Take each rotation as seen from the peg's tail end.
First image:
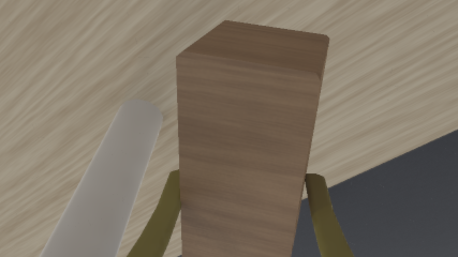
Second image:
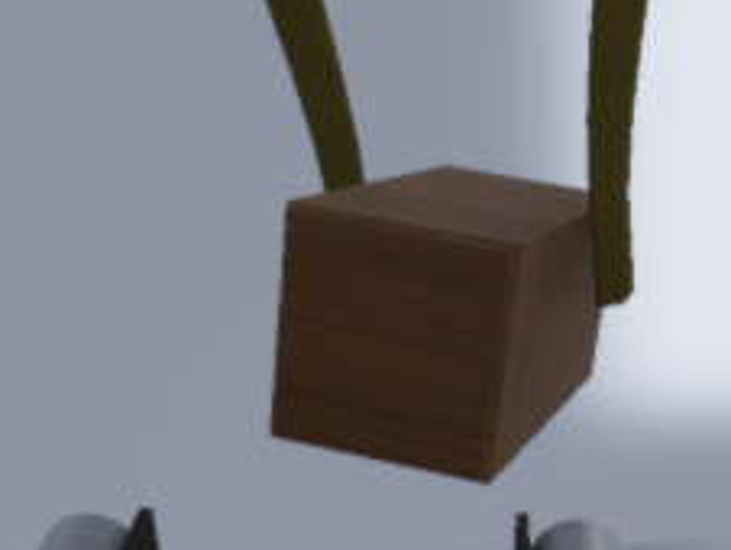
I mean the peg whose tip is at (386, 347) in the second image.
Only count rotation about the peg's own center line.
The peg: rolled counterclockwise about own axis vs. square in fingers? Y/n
yes
